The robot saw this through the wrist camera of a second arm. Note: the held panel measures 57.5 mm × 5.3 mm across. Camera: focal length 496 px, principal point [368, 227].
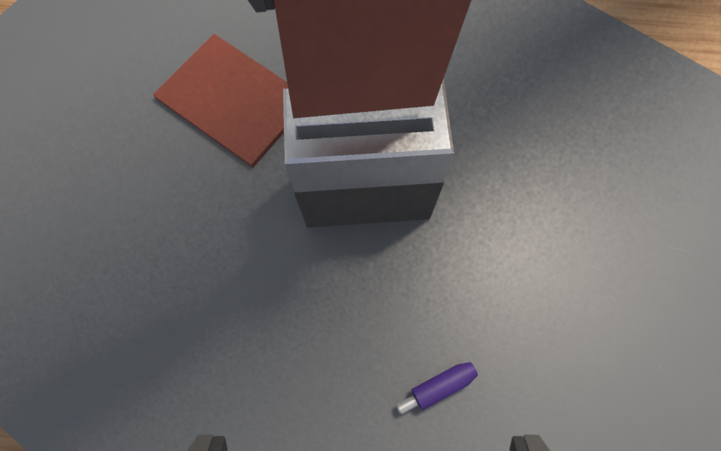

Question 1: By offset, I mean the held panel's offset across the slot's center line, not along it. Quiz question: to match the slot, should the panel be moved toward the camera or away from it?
Toward it
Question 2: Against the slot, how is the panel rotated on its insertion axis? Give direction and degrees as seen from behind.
Anticlockwise 4°
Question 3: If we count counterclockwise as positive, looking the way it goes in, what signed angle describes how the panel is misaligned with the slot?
4°
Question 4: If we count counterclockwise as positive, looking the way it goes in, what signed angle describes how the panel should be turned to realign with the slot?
-4°
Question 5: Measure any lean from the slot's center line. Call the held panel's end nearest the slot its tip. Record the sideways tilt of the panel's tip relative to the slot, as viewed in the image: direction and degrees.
Left, 3°
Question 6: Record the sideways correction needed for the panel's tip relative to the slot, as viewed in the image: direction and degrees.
Right, 3°
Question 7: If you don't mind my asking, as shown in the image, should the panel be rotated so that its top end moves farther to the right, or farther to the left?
Its top end should move 3° farther to the left.
